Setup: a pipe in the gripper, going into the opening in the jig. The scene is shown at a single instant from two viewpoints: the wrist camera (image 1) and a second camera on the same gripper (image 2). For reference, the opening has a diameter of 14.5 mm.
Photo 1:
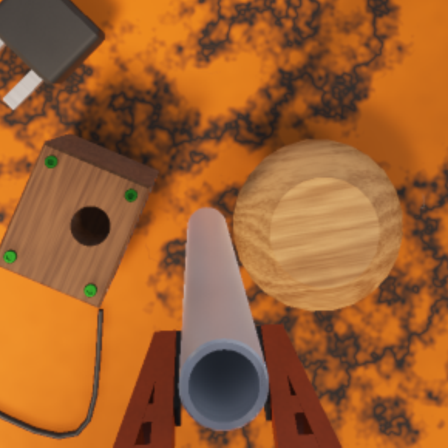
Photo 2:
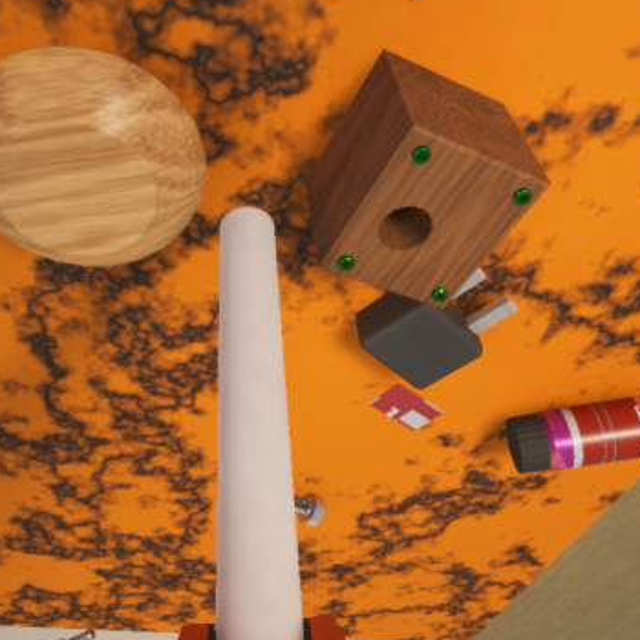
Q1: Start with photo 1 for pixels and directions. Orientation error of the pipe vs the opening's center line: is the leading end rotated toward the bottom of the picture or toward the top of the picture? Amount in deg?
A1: down, 2 degrees

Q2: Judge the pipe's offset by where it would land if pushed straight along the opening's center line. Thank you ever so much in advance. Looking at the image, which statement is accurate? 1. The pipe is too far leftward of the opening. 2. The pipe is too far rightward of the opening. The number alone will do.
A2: 2

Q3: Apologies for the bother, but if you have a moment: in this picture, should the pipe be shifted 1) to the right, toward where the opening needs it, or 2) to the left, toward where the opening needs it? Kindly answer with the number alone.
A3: 2

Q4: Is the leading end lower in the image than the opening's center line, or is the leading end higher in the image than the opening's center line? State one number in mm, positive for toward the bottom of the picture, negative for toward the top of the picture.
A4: 0
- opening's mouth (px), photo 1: [90, 226]
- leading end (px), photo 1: [207, 227]
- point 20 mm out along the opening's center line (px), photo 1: [79, 239]
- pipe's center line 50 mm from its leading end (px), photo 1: [210, 262]
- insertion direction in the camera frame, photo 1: [-0.02, 0.02, 1.00]
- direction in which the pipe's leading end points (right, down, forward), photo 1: [-0.04, 0.05, 1.00]
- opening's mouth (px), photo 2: [405, 229]
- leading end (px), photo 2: [247, 228]
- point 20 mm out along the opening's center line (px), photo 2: [420, 278]
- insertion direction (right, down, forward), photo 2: [-0.04, -0.70, 0.71]
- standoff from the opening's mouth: 0 mm
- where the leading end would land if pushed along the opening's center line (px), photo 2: [247, 228]
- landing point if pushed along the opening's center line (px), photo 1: [206, 226]
